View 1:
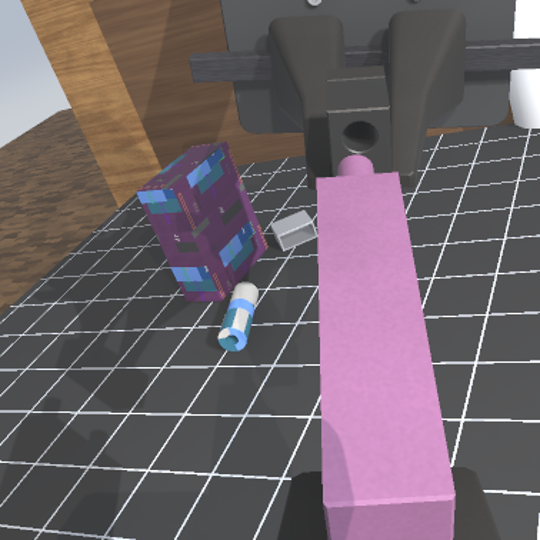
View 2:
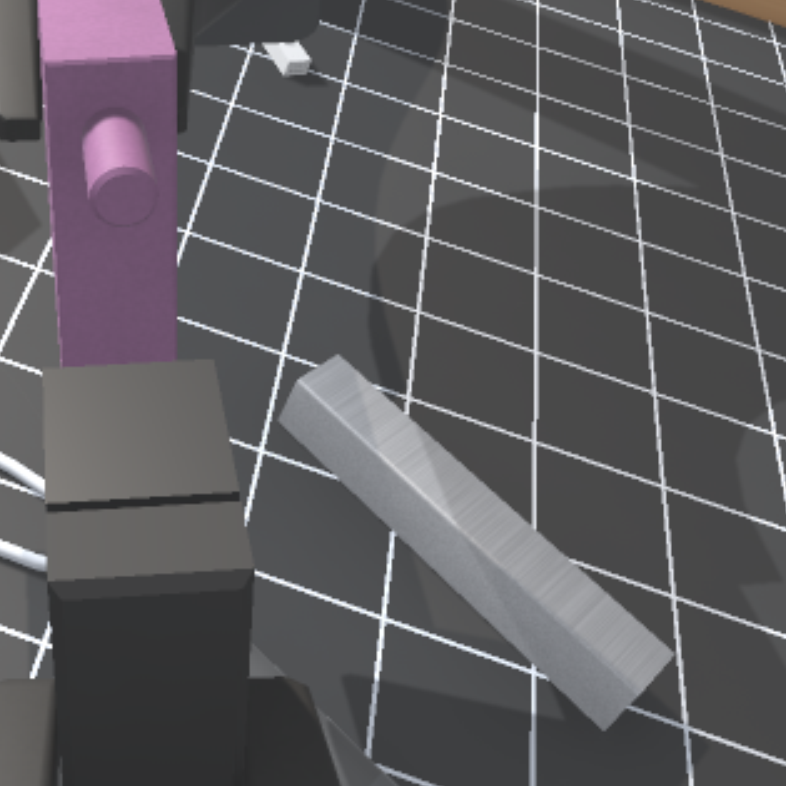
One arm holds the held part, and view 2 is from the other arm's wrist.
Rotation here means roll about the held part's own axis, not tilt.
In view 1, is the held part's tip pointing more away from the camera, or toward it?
Away
